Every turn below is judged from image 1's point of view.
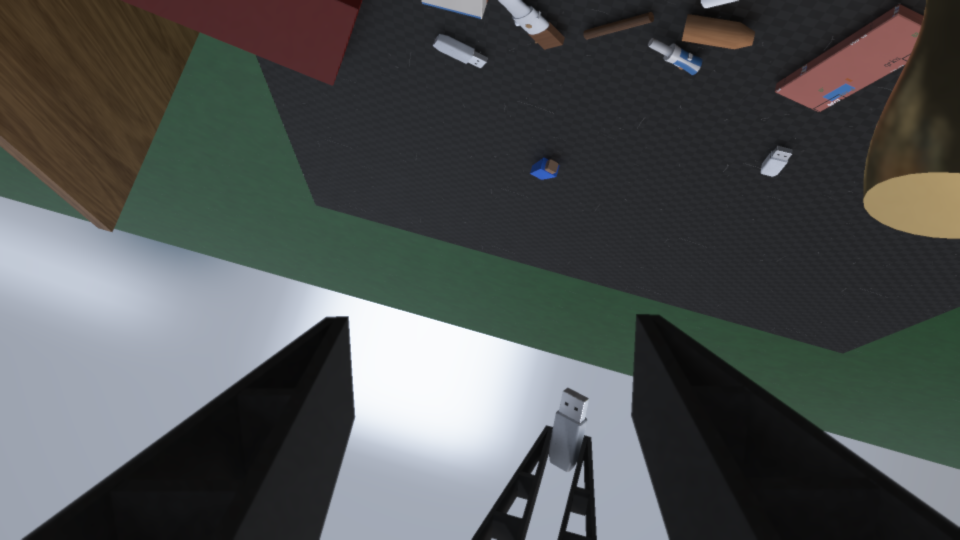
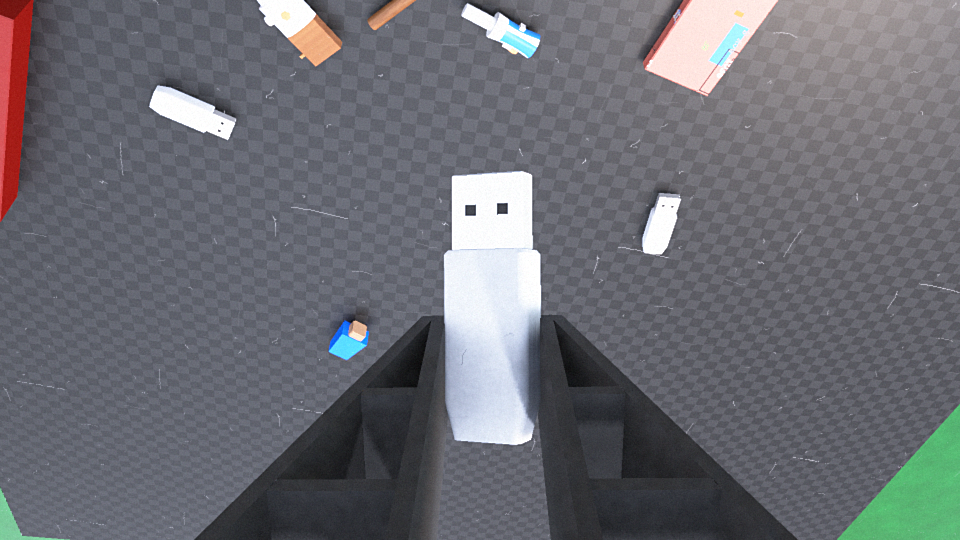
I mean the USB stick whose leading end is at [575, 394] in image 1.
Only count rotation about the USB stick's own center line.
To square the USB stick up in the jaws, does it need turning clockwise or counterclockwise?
Counterclockwise
